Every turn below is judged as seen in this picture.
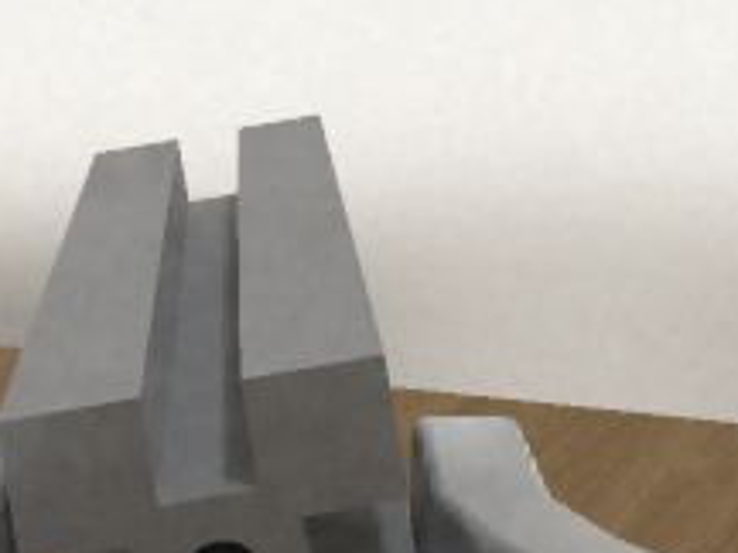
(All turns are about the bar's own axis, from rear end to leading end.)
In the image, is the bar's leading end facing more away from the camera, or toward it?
Away
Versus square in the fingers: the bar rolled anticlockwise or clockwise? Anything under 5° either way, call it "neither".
Anticlockwise
